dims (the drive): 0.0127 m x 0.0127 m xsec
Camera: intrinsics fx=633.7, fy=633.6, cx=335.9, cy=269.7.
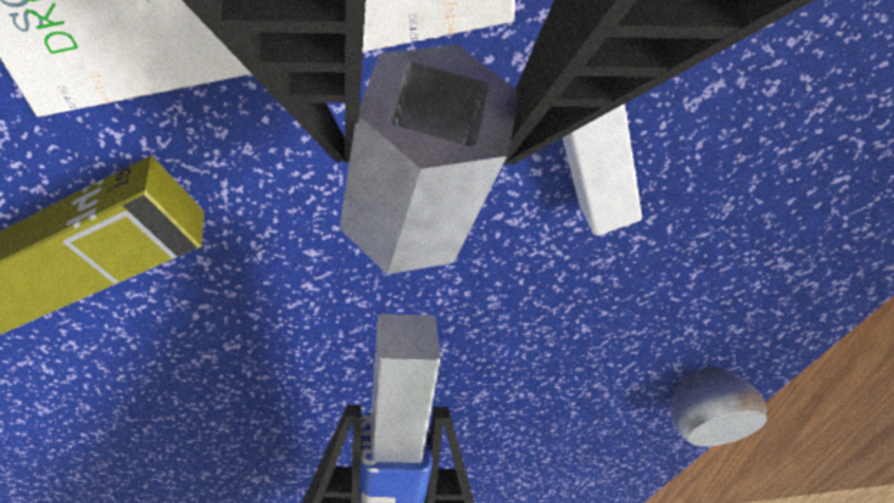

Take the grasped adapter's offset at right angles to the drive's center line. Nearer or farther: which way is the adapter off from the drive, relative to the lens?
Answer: Farther
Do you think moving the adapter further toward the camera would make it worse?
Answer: No
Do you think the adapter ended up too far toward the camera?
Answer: No
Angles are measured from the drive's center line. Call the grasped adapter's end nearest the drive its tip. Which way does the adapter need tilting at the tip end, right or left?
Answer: Right
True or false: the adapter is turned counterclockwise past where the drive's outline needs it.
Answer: False
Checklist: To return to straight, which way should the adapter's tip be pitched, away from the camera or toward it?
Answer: The tip should be pitched 19° toward the camera.
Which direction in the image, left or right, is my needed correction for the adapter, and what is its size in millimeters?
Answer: Right, 3.4 mm
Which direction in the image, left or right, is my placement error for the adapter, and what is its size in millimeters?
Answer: Left, 3.4 mm
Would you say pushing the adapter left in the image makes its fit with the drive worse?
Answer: Yes
